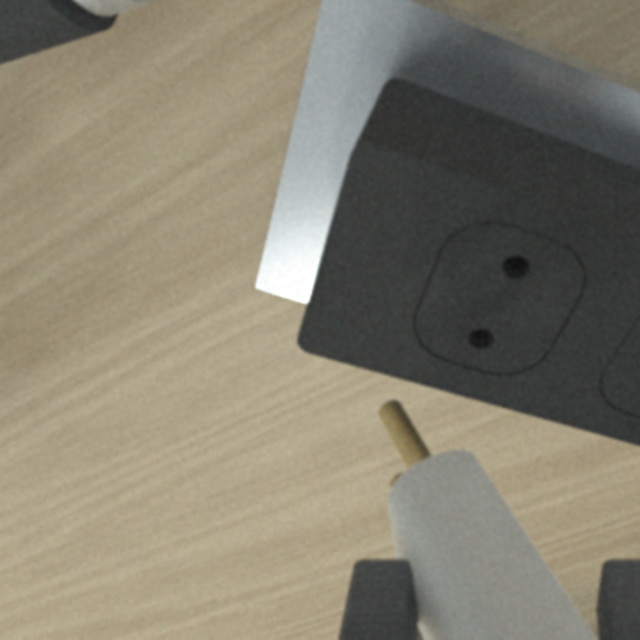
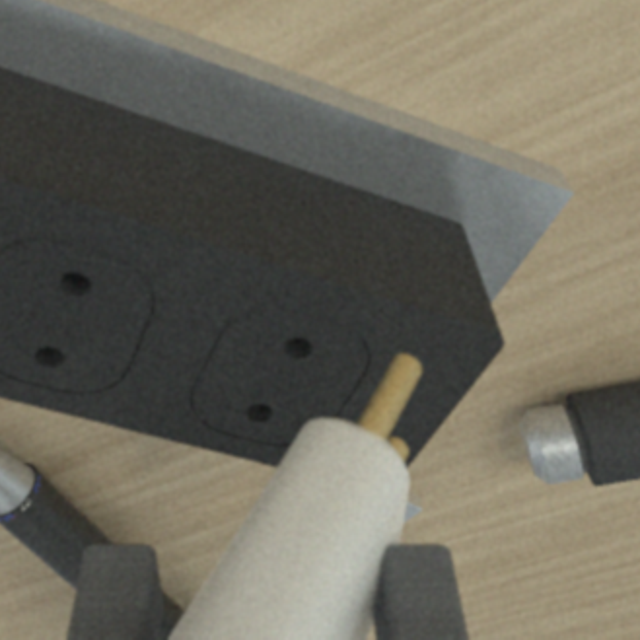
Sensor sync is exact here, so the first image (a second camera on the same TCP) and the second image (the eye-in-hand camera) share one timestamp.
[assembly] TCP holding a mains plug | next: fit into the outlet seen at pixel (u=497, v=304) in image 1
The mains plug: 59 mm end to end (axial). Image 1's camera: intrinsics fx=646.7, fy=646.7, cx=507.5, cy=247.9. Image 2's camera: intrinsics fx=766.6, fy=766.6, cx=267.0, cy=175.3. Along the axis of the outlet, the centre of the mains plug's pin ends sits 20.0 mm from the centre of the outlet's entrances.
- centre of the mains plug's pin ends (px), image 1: [394, 444]
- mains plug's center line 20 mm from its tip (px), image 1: [440, 529]
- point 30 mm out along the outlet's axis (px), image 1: [495, 423]
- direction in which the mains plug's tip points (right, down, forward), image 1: [-0.50, -0.46, 0.74]
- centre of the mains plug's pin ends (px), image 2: [402, 406]
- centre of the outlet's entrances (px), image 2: [278, 381]
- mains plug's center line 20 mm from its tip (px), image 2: [347, 510]
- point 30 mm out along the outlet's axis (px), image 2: [280, 530]
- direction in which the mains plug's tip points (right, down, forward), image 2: [0.50, -0.49, 0.71]
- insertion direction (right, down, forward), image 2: [0.00, -0.55, 0.84]
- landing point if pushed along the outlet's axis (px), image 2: [385, 315]
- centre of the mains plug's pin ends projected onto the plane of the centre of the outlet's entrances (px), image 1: [408, 368]
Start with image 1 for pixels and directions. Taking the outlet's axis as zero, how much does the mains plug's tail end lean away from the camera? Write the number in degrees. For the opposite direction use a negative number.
-6
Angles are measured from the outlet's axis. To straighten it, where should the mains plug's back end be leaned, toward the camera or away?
It should be leaned away from the camera.
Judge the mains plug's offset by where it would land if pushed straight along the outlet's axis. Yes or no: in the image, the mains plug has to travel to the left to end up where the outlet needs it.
No
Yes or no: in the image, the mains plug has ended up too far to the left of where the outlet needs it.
Yes
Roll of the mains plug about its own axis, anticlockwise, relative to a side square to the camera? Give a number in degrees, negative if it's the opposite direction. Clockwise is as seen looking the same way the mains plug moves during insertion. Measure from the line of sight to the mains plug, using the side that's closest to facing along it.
-13
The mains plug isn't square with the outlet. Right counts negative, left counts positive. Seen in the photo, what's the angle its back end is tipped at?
-29°
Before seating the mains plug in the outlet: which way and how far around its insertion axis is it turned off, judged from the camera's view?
counterclockwise 22°
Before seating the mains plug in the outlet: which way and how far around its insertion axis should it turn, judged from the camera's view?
clockwise 22°
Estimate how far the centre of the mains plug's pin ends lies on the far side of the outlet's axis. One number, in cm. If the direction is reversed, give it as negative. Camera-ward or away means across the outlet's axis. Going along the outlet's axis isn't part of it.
1.92
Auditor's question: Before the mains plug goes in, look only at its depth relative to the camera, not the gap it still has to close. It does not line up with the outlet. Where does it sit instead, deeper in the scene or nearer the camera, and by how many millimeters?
Deeper in the scene, 19.2 mm
